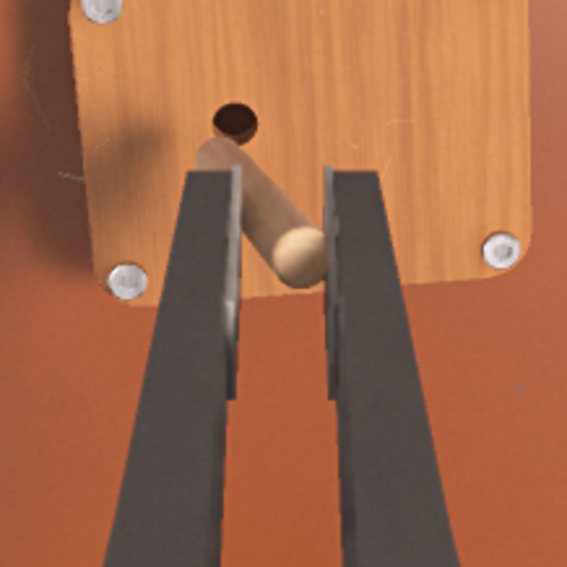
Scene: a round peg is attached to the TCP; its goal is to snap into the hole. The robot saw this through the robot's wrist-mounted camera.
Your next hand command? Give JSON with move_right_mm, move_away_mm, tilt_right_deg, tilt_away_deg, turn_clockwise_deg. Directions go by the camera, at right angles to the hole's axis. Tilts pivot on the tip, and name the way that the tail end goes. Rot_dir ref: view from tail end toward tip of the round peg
{"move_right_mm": 3.0, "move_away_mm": 1.7, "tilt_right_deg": -10, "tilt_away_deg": 5, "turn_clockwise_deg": 0}

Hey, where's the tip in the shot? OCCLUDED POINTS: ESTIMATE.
(218, 160)

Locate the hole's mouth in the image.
(235, 124)

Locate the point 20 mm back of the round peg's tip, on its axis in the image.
(247, 194)

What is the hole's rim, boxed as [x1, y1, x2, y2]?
[211, 102, 258, 146]

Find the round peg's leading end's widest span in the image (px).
43

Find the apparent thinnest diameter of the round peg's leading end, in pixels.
41

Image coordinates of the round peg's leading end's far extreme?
(220, 180)

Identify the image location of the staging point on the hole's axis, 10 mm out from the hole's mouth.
(237, 144)

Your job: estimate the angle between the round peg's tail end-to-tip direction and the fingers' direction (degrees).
24

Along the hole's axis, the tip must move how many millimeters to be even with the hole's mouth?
21.0 mm

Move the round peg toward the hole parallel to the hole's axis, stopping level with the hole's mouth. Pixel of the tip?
(215, 116)
